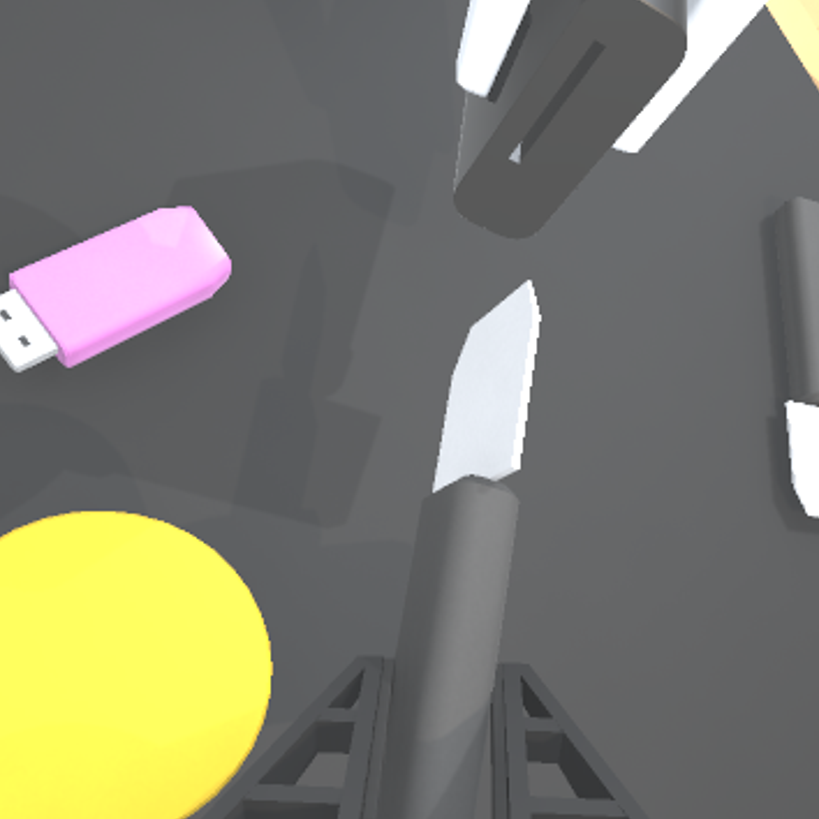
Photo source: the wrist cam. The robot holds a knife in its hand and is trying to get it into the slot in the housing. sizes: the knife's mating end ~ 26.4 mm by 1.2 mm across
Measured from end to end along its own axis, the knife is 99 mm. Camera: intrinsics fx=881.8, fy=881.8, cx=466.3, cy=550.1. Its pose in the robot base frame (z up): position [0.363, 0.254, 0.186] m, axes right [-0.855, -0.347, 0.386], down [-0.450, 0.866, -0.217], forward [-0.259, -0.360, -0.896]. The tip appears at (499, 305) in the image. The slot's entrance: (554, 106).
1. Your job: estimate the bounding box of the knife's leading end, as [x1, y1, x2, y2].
[471, 280, 530, 327]
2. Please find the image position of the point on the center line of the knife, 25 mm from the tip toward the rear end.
(478, 443)
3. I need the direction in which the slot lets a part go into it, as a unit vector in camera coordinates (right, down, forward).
[0.09, -0.91, 0.40]
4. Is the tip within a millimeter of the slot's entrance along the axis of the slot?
no
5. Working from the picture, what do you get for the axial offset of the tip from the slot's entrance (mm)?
35.6
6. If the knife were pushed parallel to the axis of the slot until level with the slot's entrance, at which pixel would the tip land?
(514, 149)
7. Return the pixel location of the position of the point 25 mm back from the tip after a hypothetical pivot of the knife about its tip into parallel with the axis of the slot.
(487, 435)
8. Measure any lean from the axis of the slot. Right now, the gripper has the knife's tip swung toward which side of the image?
Right
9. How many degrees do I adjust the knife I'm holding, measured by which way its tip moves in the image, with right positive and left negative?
-3°
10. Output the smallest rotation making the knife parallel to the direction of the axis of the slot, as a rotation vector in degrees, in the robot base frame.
[8, 2, 0]
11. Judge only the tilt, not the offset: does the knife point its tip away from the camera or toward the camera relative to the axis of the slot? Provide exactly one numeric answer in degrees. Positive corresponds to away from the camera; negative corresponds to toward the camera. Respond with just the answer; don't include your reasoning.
-7
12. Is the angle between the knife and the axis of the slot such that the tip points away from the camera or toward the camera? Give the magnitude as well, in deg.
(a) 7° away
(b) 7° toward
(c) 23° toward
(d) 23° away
b
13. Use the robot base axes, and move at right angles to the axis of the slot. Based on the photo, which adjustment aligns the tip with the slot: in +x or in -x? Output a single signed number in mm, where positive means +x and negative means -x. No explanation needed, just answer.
-1.6
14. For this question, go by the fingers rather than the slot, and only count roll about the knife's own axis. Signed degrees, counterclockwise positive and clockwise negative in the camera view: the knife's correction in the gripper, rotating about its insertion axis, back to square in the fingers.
27°
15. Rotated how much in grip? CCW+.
-27°
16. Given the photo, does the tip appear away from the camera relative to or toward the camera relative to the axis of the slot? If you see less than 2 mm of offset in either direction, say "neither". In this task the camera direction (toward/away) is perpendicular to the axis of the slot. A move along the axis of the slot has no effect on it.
away
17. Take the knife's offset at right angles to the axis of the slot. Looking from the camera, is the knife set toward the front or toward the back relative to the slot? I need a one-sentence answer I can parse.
It is set toward the back.
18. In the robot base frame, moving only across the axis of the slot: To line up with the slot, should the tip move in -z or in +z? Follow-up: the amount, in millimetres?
11.1 mm +z
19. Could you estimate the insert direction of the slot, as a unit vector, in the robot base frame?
[0.23, -0.97, -0.13]
